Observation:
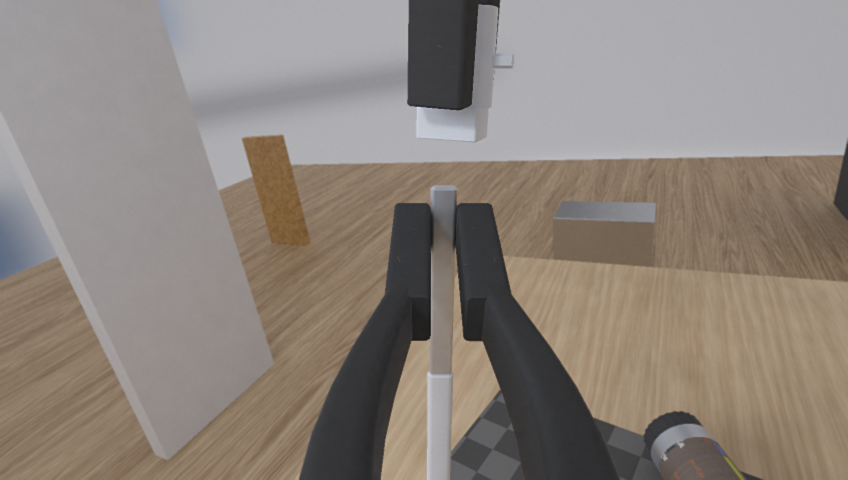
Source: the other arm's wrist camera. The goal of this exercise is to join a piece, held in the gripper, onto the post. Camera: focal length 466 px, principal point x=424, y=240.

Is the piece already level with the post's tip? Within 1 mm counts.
No
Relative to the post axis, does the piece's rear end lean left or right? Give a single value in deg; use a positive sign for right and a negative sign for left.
1
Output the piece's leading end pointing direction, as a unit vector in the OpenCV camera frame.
[-0.02, 0.94, 0.33]
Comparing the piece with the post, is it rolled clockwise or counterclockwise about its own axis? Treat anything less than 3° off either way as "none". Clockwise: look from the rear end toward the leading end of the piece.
Clockwise
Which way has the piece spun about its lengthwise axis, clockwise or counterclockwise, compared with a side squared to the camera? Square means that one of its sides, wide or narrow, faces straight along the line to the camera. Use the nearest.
Clockwise
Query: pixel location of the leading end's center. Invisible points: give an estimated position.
x=452, y=138
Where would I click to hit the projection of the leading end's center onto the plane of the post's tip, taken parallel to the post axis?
x=451, y=182
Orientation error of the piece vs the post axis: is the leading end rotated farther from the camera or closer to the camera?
Closer
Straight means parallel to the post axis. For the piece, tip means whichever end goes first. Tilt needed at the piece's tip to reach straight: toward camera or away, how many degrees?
Away, 4°
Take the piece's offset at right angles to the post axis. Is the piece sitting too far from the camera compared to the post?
Yes
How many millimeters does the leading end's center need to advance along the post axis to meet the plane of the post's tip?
12.4 mm
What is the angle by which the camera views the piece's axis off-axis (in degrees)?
83
